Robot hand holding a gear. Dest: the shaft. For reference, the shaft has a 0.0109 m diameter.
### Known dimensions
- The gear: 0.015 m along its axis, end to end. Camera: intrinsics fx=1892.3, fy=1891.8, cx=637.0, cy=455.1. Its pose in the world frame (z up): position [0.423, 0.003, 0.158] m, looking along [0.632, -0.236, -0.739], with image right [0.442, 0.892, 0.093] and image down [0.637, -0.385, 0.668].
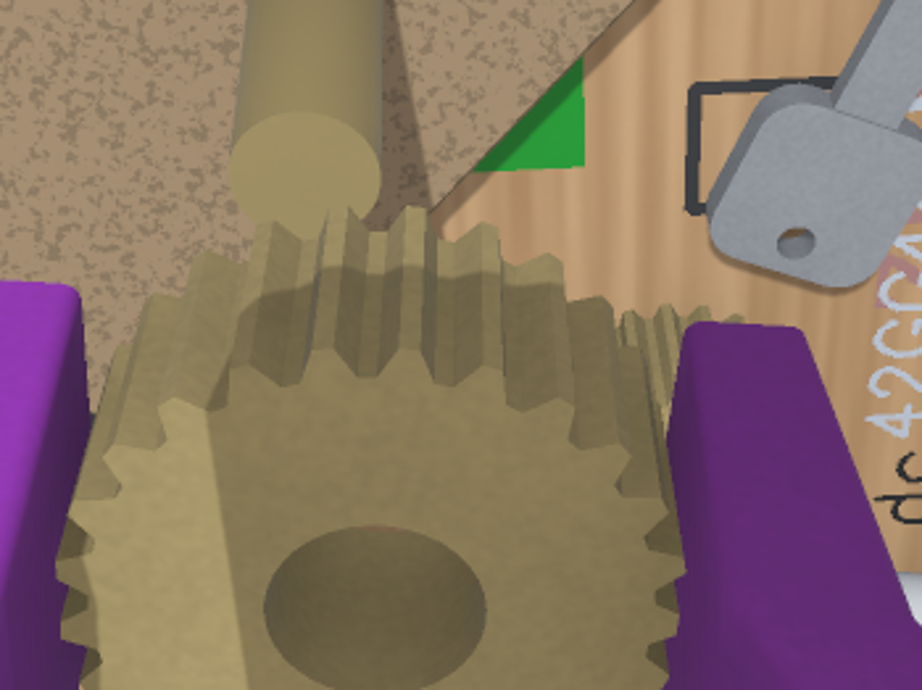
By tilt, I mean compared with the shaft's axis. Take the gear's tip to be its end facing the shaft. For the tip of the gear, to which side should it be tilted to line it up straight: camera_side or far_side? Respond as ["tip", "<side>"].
["tip", "camera_side"]
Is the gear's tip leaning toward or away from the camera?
It's leaning away from the camera.
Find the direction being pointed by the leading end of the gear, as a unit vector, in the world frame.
[0.12, -0.04, -0.99]
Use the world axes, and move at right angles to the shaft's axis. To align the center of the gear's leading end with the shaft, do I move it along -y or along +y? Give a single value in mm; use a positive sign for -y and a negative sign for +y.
6
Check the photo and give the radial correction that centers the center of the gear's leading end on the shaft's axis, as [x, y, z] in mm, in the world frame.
[-0.8, -6.5, 0.0]
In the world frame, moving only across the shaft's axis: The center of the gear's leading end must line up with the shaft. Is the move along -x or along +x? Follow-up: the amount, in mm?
-x, 1 mm
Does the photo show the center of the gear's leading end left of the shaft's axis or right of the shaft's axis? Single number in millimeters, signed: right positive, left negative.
6
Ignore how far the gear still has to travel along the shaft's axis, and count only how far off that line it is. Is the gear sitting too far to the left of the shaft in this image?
No
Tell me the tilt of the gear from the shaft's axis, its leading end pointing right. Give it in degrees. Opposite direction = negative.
2
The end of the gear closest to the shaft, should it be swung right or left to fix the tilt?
It should be swung left.
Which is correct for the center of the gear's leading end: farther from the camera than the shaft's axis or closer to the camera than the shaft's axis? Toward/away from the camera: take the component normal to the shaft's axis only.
closer
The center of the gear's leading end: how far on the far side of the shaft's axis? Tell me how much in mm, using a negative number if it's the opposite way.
-3
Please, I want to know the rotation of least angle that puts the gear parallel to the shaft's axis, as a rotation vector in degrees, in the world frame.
[2, 7, 0]
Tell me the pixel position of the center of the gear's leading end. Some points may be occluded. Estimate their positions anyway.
x=385, y=453
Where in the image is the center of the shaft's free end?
x=304, y=177
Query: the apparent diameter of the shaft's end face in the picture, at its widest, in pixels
153 px
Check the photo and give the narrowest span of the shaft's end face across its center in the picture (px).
126 px
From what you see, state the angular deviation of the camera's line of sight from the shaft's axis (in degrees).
34°
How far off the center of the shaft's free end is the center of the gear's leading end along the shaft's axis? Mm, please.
33 mm
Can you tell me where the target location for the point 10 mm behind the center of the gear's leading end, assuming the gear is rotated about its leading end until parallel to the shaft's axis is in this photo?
x=384, y=575
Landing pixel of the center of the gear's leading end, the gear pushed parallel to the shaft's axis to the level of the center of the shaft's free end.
x=387, y=146
